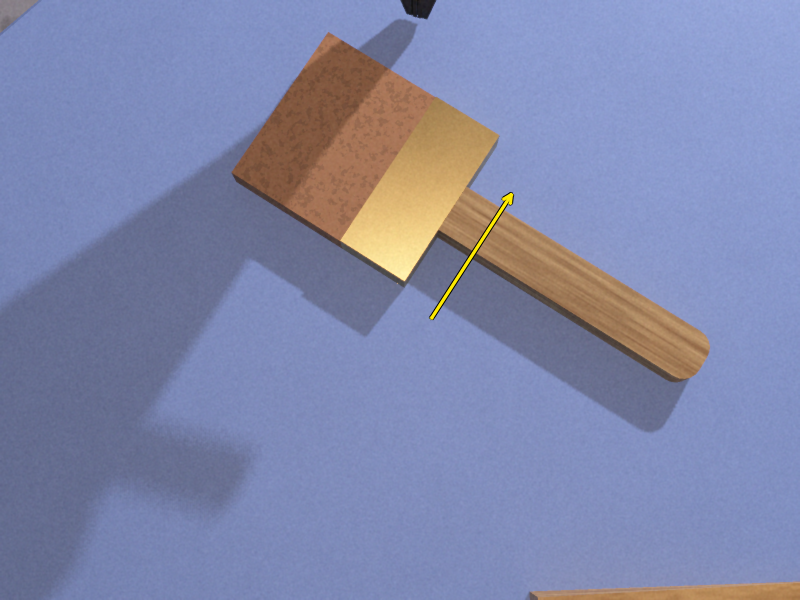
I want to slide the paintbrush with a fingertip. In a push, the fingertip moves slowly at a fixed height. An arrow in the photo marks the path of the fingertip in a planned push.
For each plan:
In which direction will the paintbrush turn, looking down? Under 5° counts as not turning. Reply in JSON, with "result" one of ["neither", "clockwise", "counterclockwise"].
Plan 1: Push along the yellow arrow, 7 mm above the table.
{"result": "counterclockwise"}
